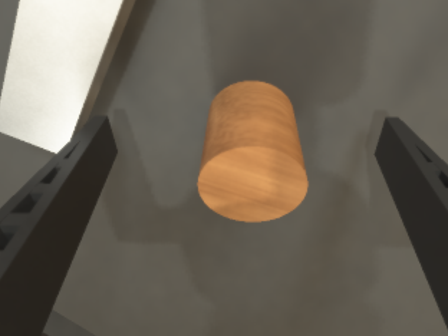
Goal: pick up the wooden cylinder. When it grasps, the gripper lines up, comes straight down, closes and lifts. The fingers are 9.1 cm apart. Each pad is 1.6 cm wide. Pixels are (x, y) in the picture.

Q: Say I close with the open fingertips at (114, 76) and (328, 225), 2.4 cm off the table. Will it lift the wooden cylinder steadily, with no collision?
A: Yes
